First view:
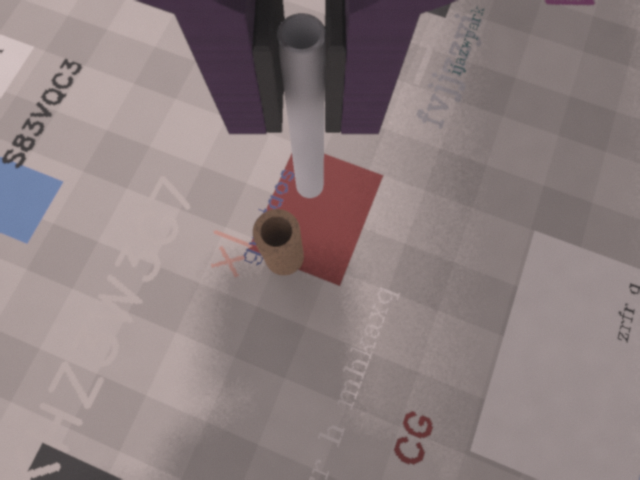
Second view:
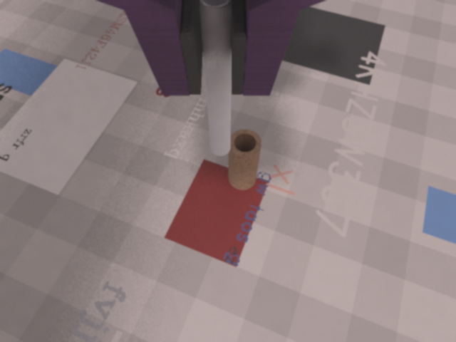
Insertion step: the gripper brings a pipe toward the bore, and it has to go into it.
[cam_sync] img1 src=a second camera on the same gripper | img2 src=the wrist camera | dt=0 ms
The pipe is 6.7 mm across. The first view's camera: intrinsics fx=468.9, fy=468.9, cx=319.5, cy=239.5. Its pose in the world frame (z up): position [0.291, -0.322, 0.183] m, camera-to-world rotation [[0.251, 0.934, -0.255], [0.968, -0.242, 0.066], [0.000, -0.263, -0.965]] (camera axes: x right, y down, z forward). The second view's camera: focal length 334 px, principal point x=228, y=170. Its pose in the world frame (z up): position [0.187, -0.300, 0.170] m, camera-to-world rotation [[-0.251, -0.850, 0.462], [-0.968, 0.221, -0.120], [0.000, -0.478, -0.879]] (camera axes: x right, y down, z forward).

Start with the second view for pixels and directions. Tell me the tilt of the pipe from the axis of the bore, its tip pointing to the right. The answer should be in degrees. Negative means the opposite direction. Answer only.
0.0

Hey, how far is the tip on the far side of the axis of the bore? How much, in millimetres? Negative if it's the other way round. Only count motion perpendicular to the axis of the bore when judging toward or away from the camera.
-9

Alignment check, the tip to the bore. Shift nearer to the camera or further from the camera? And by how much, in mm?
9 mm further
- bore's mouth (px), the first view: x=276, y=231
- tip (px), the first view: x=309, y=185
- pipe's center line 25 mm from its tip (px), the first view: x=307, y=138
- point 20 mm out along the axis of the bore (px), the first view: x=268, y=206
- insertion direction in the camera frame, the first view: [0.00, 0.26, 0.96]
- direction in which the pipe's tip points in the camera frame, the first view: [0.00, 0.26, 0.96]
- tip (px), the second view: x=220, y=147
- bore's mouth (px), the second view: x=245, y=142
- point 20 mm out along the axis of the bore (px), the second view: x=247, y=109
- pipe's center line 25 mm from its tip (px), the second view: x=218, y=99
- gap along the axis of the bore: 11 mm
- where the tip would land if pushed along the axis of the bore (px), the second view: x=221, y=162
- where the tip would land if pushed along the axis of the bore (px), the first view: x=310, y=199
